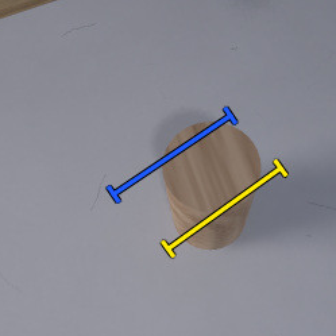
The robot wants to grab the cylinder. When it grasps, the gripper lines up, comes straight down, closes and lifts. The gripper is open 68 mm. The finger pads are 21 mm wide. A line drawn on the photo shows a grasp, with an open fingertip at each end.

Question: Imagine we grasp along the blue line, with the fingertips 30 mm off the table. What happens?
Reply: It slips out as the fingers close.
